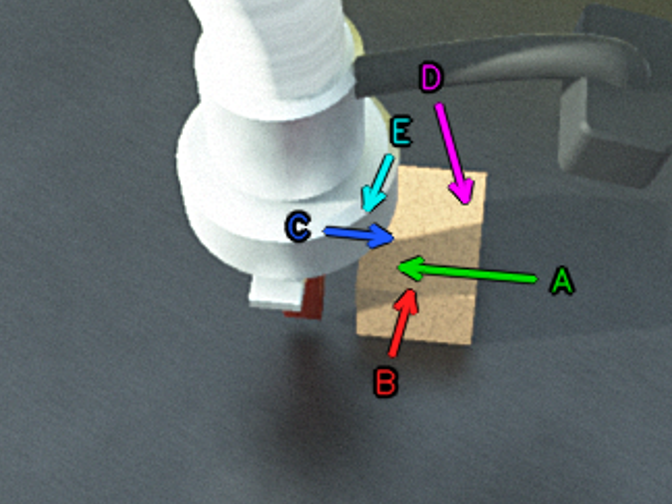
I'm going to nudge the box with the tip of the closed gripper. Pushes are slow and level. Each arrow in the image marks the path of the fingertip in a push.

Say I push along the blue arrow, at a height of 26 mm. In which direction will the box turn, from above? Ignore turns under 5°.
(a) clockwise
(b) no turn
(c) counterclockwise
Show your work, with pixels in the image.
The push goes from (327, 231) to (388, 237).
In the image, it goes mostly right.
The center of mass is at (421, 253). Projected to the push's height, it's at (422, 244).
The push's line passes through the center of mass.
Pushing right, through the center of mass, slides it with almost no turn.
Answer: b
